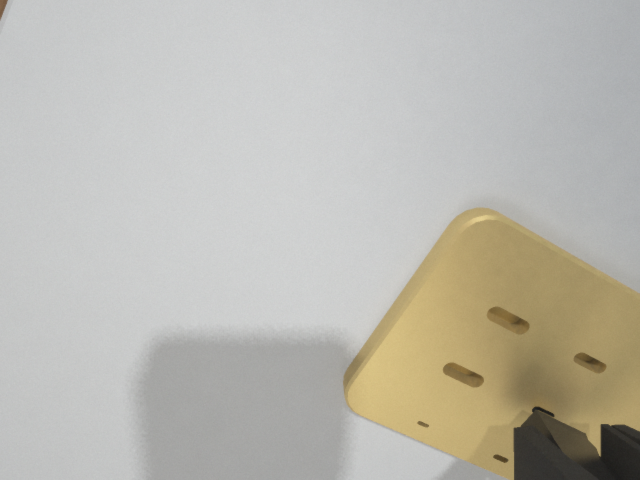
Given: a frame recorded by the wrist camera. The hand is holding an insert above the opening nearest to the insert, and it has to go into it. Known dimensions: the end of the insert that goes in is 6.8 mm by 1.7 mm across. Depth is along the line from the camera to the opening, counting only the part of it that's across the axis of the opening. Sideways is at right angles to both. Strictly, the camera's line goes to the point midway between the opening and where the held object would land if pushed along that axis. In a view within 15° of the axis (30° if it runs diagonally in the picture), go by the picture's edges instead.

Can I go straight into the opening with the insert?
Yes. It's lined up and straight, so guide it straight in.
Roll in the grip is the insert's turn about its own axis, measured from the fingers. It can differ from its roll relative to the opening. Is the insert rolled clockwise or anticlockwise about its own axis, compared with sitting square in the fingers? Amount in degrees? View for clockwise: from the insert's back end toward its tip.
clockwise, 30°
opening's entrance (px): (543, 413)
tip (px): (543, 415)
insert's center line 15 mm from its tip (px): (570, 457)
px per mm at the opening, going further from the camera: 2.6
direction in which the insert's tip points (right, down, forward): [-0.02, -0.39, 0.92]
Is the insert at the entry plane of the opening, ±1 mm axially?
yes
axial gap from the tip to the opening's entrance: 0.4 mm
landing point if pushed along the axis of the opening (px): (543, 414)
